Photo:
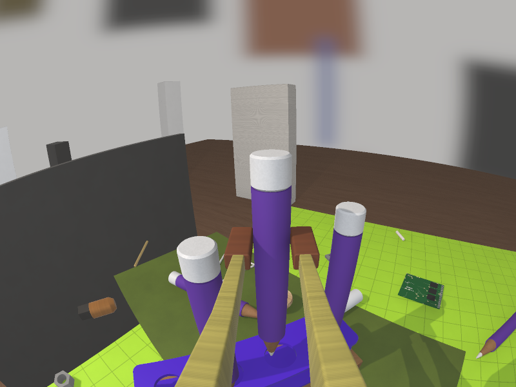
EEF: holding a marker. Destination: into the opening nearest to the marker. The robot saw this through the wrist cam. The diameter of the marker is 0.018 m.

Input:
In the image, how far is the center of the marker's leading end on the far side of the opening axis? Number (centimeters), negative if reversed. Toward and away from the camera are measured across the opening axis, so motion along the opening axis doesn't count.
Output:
-0.24
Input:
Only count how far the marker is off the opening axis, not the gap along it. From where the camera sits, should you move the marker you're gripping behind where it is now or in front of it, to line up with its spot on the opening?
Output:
Behind
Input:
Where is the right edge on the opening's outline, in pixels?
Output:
(296, 354)
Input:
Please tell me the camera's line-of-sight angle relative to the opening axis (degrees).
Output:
31
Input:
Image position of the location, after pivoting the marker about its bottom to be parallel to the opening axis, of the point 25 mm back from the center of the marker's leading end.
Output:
(271, 336)
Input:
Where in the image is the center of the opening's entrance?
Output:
(280, 354)
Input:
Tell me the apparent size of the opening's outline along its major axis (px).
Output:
32
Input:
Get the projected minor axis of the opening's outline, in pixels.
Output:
26
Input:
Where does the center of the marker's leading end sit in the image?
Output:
(271, 354)
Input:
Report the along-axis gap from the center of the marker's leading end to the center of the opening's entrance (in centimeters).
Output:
0.40
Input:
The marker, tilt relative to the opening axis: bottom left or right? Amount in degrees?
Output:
0 degrees
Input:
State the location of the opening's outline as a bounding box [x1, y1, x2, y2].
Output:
[264, 342, 296, 368]
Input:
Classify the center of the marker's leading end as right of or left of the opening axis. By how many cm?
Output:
0.68 cm left
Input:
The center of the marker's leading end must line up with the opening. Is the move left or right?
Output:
right
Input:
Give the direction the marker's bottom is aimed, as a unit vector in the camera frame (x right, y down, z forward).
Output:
[0.03, 0.93, 0.36]
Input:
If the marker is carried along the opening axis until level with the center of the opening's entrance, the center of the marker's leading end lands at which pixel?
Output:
(271, 357)
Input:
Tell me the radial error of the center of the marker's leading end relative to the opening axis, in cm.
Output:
0.72
